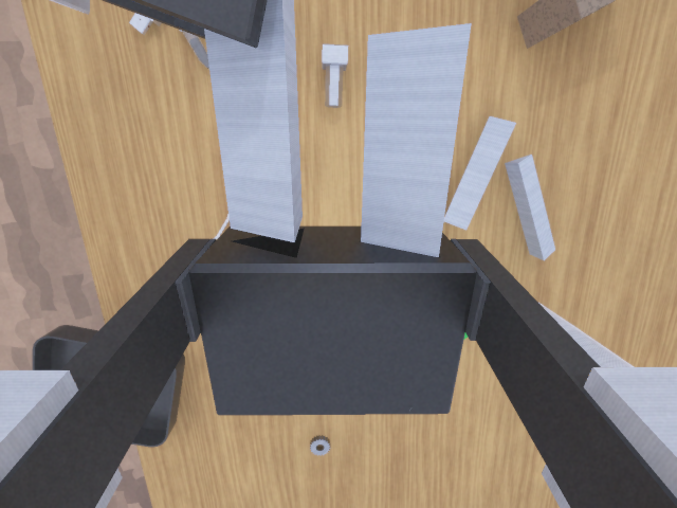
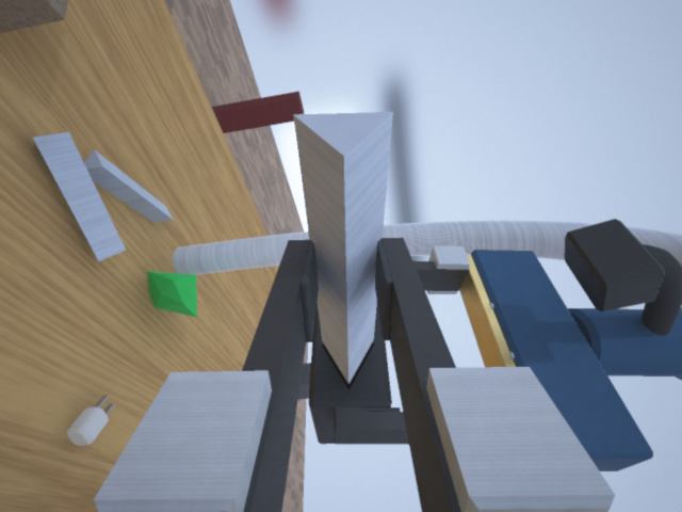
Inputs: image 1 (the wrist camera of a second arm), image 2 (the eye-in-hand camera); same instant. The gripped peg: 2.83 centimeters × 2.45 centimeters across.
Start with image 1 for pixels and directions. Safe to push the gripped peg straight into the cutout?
Yes. It's lined up and straight, so guide it straight in.
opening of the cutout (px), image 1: (277, 241)
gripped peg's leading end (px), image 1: (276, 228)
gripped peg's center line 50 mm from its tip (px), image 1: (264, 69)
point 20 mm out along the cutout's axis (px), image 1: (273, 186)
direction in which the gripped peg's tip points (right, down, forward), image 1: [-0.01, 0.92, 0.40]
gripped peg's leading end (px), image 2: (348, 353)
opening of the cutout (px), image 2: (348, 358)
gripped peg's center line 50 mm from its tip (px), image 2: (346, 295)
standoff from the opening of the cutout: 5.0 mm
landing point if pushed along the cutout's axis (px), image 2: (348, 358)
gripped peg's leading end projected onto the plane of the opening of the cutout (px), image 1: (277, 241)
